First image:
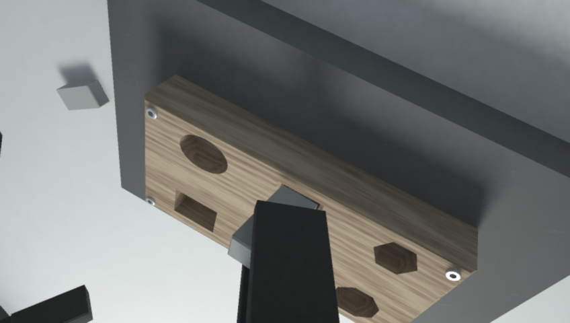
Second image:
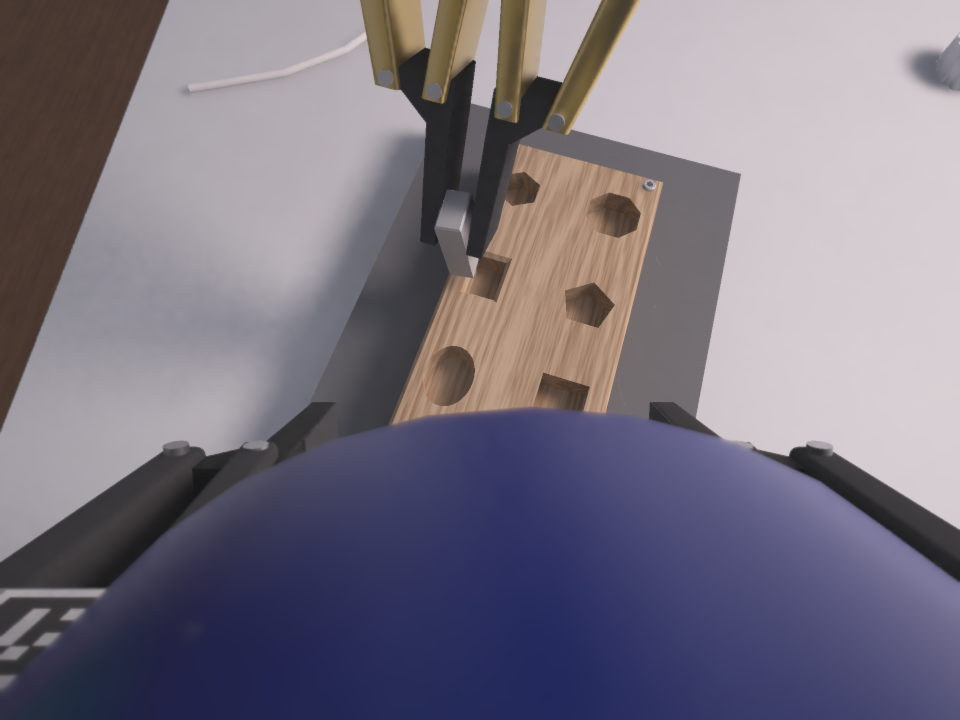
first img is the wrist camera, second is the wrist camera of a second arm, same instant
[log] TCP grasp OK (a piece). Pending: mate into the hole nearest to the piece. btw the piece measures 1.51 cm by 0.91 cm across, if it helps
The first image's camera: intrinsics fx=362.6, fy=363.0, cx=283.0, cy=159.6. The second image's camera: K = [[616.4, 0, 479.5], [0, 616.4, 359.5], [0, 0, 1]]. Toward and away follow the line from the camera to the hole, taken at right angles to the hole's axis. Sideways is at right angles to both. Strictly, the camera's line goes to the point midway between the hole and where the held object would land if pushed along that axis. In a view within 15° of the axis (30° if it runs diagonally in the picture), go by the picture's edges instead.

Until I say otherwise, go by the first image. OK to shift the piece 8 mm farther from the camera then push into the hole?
No. Swing the piece's rear end 7° right and 6° farther from the camera, pivoting on its tip. Roll it 4° clockwise, as seen from its rear end. Then make that move, and guide it straight in.

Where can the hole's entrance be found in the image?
[295, 204]

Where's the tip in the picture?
[297, 202]

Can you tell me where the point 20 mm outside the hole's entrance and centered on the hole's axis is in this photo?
[274, 240]

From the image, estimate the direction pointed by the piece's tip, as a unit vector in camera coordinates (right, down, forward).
[0.47, -0.42, 0.77]

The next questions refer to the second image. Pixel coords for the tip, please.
[466, 259]

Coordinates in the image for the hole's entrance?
[486, 275]

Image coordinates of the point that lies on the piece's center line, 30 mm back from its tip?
[454, 215]

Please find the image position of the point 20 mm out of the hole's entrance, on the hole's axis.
[488, 245]

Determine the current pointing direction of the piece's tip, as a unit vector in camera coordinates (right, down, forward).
[0.11, 0.33, 0.94]

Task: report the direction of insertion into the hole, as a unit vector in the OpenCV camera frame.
[-0.03, 0.41, 0.91]

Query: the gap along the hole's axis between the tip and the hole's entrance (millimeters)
6 mm

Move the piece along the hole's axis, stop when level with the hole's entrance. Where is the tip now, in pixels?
[466, 267]

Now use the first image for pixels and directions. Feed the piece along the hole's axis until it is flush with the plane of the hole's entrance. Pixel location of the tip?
[302, 192]
